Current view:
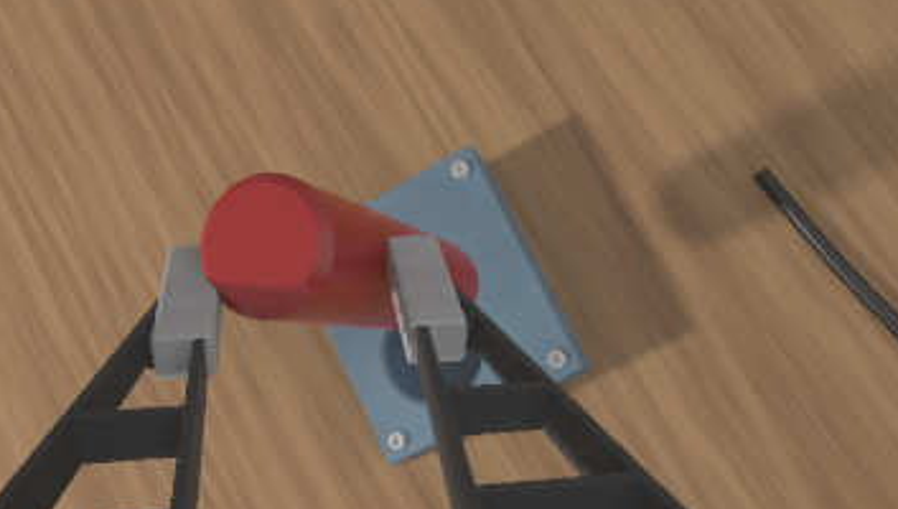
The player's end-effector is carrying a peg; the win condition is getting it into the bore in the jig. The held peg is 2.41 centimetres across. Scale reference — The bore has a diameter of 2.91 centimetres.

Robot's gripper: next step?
Move the peg 17.3 mm down in the image and 4.5 mm away from the camera. Then push it straight in.
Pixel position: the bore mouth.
(432, 351)
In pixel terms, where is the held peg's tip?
(435, 286)
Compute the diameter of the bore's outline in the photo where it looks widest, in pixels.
102 px
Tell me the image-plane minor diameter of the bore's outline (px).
97 px
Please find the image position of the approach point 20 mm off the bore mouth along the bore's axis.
(412, 348)
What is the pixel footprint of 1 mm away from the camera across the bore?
3.4
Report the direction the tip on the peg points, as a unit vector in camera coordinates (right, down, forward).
[0.29, 0.06, 0.96]
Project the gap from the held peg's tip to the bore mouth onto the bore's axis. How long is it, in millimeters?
Hard to tell from this far: probably 14 to 42 mm. A closer look would settle it.
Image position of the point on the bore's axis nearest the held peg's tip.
(403, 347)
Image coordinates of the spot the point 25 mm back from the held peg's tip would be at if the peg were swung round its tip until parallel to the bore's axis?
(405, 275)
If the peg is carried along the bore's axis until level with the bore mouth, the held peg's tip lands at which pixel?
(461, 296)
